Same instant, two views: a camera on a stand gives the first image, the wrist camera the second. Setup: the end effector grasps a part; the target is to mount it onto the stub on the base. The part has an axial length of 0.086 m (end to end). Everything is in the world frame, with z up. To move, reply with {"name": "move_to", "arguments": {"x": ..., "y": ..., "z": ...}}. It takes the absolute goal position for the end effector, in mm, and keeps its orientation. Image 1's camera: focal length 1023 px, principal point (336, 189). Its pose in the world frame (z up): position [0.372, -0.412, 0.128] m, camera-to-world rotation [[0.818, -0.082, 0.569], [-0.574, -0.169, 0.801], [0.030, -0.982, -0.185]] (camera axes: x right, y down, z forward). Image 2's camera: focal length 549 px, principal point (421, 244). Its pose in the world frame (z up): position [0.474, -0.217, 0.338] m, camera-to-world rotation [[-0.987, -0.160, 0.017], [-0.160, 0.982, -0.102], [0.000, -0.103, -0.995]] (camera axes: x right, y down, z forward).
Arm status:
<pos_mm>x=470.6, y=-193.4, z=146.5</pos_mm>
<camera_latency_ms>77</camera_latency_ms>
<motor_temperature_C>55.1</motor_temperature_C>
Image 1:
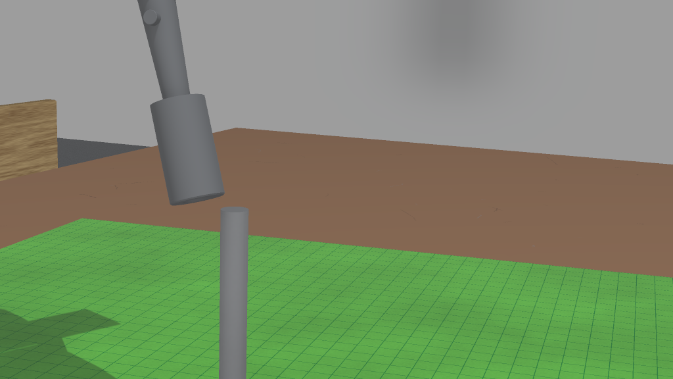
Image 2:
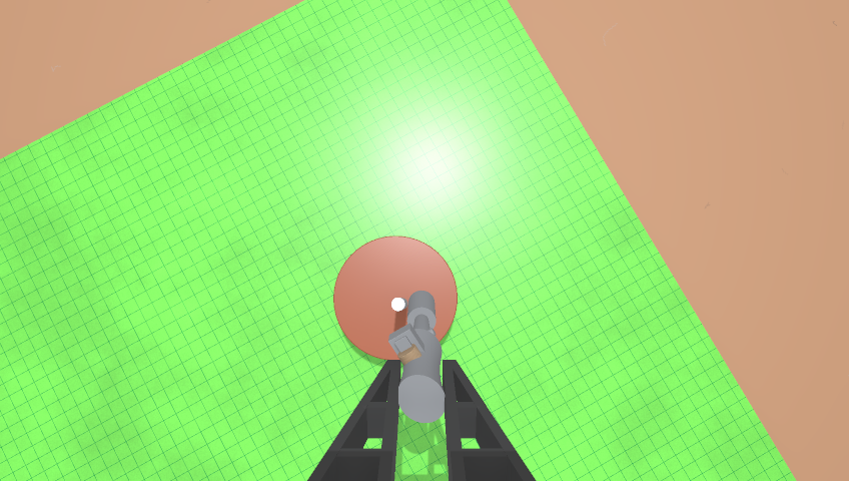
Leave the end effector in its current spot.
{"name": "move_to", "arguments": {"x": 470.6, "y": -193.4, "z": 146.5}}
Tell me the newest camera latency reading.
77 ms
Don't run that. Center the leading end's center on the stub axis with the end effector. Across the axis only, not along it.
{"name": "move_to", "arguments": {"x": 481.3, "y": -190.9, "z": 146.5}}
